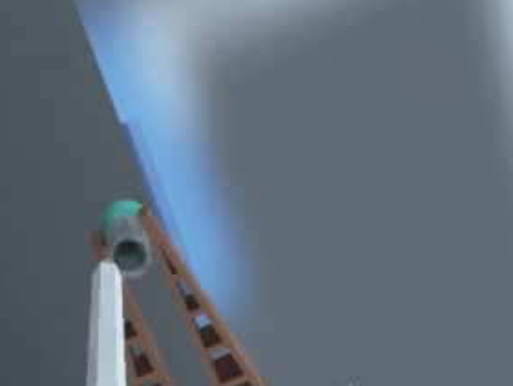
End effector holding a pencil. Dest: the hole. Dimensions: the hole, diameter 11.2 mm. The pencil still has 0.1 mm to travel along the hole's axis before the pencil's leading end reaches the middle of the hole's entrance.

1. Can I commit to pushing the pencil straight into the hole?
No. Shift the pencil 7.5 mm right. Then slide it straight in.
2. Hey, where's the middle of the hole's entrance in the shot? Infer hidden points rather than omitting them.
(128,257)
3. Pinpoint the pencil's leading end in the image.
(106,256)
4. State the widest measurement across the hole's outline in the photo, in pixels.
32 px
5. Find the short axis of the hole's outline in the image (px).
31 px
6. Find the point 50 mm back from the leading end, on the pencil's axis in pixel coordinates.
(106,308)
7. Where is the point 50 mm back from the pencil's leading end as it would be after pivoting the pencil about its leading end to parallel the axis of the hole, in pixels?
(106,308)
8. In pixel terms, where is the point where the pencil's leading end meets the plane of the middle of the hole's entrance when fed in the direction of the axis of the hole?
(106,256)
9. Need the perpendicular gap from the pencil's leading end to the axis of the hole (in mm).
7.5 mm
